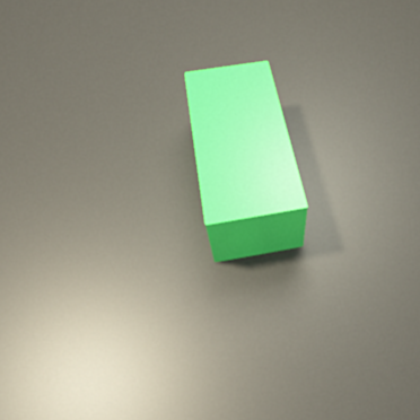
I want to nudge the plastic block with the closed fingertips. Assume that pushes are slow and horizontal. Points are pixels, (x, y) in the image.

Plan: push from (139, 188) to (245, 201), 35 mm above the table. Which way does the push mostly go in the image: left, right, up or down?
right

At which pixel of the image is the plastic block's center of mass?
(242, 156)

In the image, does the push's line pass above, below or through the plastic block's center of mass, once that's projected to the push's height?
Below it

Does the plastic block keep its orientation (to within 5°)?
No
